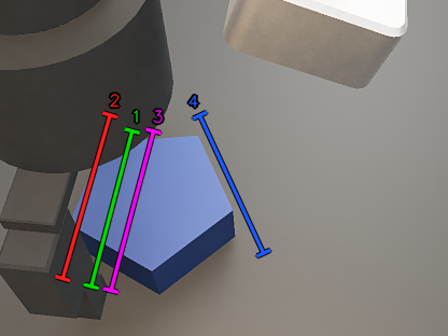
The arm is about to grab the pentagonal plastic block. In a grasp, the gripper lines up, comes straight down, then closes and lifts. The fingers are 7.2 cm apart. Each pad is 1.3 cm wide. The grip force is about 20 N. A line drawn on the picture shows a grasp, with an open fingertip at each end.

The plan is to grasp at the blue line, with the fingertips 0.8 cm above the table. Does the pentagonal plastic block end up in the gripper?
No
